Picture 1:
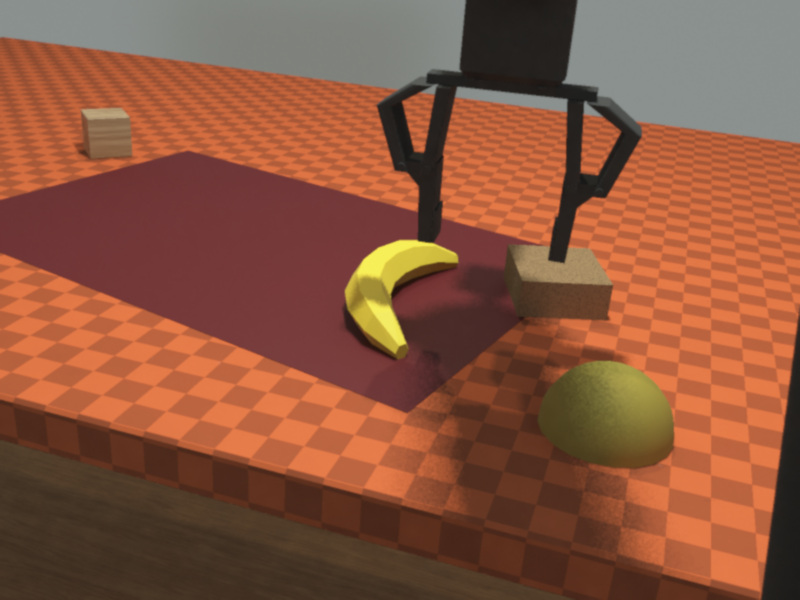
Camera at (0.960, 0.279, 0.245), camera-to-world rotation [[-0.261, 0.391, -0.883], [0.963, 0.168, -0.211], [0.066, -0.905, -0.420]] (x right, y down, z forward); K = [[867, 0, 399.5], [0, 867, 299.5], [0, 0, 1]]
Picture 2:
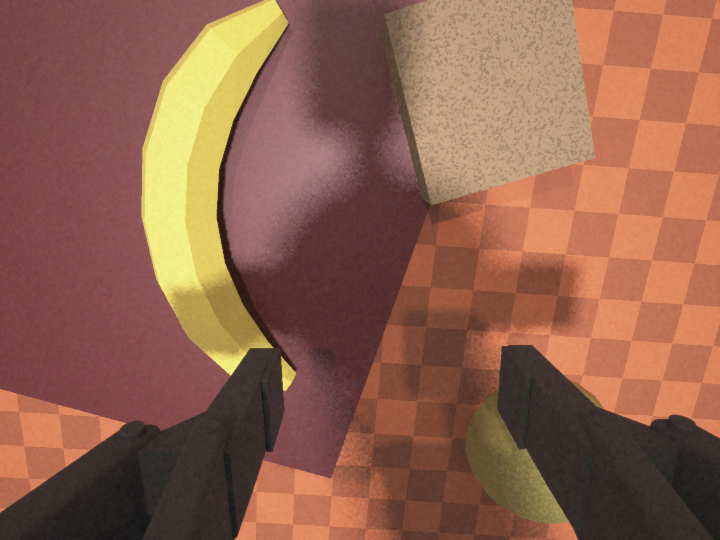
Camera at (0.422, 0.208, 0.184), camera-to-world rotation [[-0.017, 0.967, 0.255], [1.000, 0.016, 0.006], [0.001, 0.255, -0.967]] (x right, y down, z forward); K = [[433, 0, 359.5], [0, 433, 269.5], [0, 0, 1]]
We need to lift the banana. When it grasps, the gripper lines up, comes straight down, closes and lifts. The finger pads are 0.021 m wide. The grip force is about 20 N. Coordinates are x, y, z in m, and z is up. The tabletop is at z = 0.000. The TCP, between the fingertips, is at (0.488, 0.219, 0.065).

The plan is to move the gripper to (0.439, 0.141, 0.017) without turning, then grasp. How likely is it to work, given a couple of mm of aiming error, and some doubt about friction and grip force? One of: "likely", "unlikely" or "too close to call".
too close to call

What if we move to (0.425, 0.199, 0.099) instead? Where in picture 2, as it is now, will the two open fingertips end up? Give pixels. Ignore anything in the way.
(139, 173) and (483, 168)
